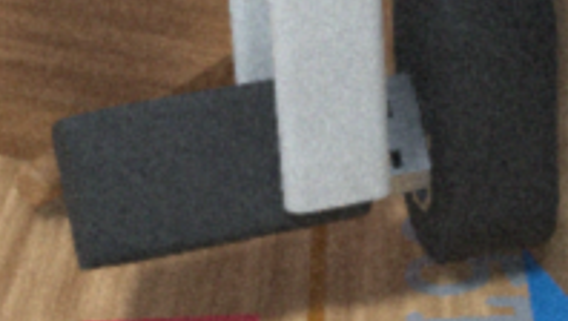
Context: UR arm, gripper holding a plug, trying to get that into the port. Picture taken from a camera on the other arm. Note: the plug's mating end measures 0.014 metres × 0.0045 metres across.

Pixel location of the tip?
(418, 129)
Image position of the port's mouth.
(420, 149)
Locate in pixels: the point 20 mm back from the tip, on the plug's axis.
(260, 160)
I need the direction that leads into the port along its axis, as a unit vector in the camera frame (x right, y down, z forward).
[0.94, -0.18, 0.28]
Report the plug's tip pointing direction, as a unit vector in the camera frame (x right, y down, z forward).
[0.92, -0.18, 0.33]
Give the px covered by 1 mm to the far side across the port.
2.3
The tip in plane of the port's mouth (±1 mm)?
yes
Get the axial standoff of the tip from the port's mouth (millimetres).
0.8
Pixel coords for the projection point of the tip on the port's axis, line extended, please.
(414, 150)
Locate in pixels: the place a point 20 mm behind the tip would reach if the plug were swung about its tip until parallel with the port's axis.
(257, 159)
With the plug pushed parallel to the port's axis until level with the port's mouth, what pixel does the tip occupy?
(424, 128)
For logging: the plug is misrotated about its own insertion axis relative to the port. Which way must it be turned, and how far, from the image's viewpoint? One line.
clockwise 29 degrees
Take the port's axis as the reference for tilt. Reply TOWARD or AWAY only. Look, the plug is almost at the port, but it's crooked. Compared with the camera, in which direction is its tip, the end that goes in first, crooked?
AWAY
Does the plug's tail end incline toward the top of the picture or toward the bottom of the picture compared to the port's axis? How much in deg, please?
0°
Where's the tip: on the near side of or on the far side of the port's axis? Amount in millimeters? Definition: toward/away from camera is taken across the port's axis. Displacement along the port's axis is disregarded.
3.3 mm to the near side
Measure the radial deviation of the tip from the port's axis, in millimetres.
4.1
